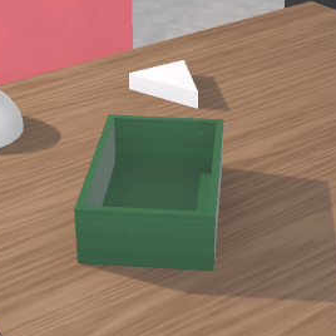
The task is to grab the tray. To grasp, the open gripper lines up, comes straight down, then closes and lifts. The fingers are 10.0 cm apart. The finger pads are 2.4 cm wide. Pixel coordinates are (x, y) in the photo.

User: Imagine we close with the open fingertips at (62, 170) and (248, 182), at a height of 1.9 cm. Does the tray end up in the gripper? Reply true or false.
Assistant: true
